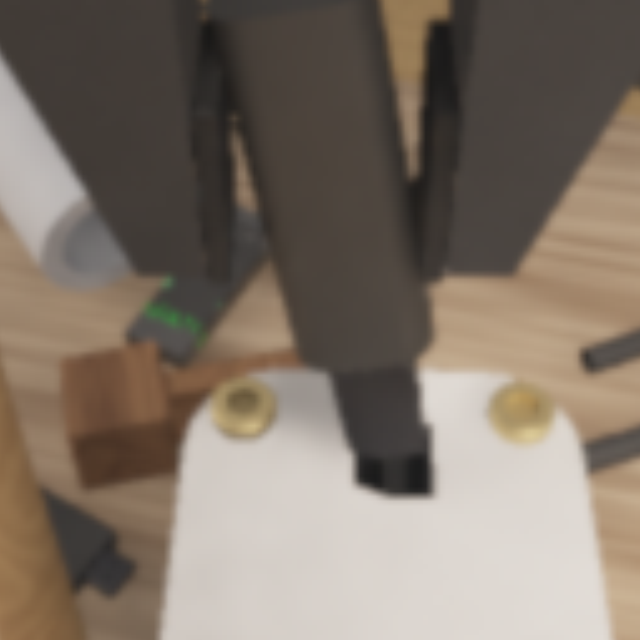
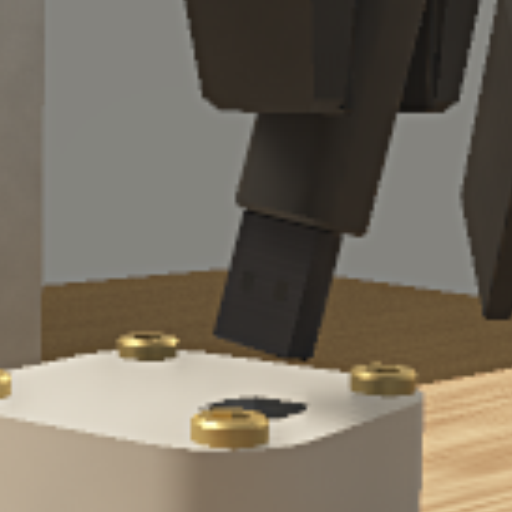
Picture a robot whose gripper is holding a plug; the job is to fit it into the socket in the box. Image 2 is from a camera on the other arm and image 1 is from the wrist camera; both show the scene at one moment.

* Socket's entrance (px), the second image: [259, 407]
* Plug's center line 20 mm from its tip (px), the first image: [350, 260]
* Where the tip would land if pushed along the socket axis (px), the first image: [384, 457]
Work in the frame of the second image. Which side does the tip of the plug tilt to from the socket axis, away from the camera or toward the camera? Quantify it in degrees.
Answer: 4° toward
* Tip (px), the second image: [268, 349]
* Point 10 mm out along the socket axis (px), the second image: [262, 298]
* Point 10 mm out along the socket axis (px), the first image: [398, 397]
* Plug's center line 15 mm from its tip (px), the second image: [308, 190]
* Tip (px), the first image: [386, 426]
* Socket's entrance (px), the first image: [393, 459]
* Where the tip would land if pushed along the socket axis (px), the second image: [267, 405]
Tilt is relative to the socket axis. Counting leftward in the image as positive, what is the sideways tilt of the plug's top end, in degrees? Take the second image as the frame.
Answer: -13°
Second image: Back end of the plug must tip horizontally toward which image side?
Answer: Left
